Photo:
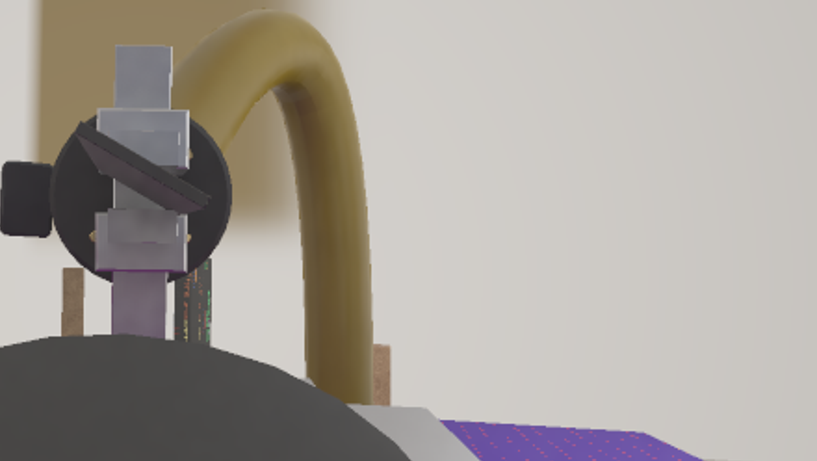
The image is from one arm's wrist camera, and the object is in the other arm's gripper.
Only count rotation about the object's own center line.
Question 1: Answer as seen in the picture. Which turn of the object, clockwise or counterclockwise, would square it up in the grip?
Counterclockwise
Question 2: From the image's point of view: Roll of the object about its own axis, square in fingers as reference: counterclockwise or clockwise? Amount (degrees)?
29° clockwise
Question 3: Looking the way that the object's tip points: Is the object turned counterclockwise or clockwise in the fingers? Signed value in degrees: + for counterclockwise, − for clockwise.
29
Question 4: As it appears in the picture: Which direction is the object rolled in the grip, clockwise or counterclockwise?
Clockwise
